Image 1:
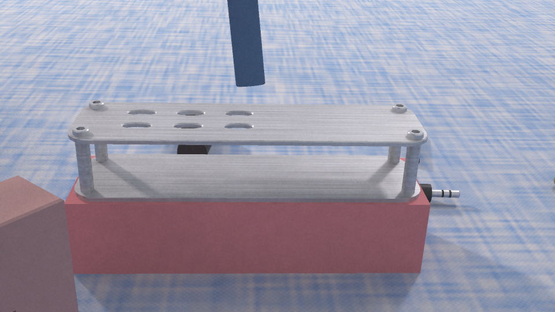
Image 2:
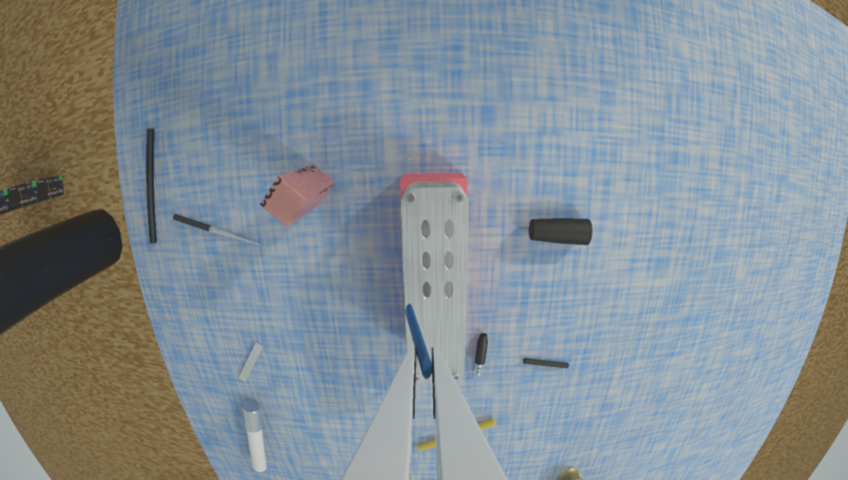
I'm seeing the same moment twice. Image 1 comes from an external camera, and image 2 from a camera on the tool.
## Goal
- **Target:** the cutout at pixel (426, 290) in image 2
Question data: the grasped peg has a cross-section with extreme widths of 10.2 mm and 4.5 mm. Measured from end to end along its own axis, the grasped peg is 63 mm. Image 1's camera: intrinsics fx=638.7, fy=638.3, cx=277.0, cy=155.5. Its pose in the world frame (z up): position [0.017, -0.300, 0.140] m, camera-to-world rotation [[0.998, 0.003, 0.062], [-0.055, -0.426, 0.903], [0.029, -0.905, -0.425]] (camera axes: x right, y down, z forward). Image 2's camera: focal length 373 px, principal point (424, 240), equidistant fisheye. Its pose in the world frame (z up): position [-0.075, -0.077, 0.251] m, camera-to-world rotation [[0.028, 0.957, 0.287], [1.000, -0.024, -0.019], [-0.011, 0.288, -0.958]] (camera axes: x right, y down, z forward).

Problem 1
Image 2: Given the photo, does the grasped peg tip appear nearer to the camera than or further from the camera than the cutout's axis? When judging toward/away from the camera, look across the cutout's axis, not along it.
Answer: further

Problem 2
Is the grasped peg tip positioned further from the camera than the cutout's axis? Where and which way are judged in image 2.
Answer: yes

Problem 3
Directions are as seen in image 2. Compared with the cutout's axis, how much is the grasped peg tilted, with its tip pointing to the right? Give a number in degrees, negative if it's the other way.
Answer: -9

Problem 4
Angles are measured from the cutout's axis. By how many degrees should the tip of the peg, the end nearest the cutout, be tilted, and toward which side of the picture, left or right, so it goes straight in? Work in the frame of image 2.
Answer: 9° to the right

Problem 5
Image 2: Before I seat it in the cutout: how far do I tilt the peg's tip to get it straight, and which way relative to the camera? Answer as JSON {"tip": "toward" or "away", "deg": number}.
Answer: {"tip": "toward", "deg": 7}

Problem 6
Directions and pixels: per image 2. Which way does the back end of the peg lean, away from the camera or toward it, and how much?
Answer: Toward the camera, 7 degrees.

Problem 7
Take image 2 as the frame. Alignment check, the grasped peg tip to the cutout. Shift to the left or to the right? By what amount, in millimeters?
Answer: right, 9 mm

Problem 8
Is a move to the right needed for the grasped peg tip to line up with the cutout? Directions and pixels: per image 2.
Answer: yes

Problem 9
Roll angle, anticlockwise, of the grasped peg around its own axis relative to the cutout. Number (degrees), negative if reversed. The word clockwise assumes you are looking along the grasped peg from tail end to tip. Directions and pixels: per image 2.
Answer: -1
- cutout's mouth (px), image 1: (238, 126)
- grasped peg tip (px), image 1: (250, 85)
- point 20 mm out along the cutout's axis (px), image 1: (238, 74)
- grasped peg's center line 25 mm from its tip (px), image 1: (243, 11)
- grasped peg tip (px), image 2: (409, 311)
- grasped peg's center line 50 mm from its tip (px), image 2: (422, 353)
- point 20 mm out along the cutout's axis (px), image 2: (426, 305)
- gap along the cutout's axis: 19 mm
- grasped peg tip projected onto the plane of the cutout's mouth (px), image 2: (410, 296)
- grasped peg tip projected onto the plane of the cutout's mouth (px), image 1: (250, 136)
